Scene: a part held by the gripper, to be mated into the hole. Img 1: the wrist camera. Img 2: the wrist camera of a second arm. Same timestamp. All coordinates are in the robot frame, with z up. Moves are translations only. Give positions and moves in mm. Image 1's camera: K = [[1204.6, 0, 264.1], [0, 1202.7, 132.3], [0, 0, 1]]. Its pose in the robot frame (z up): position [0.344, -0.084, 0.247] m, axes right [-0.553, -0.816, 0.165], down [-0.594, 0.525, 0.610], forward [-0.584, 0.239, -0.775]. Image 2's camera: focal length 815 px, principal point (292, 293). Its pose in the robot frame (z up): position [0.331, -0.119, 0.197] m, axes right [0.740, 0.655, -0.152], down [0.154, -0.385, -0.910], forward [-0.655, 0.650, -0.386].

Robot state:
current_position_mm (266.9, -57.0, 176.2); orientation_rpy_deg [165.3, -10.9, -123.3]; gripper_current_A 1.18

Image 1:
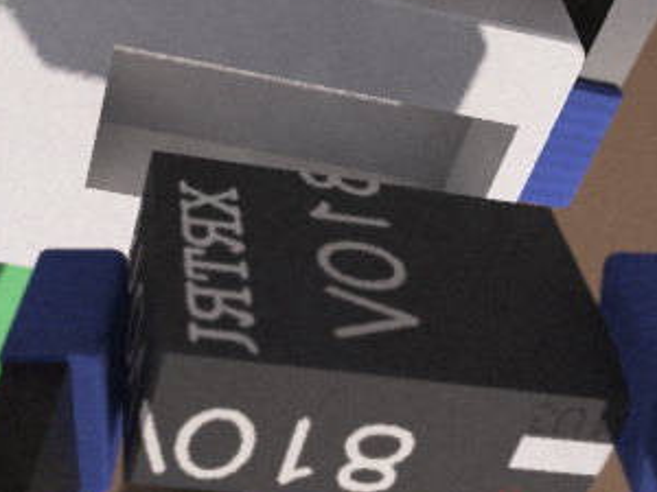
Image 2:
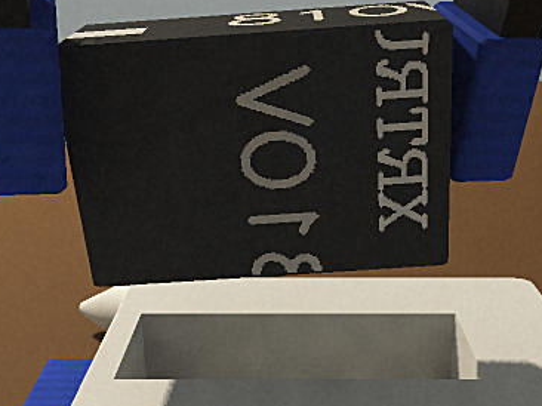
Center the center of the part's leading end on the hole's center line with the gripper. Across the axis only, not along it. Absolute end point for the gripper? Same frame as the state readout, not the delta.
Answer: (269.2, -54.9, 175.7)
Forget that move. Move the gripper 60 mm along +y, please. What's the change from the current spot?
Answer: (0.0, 60.0, 0.0)
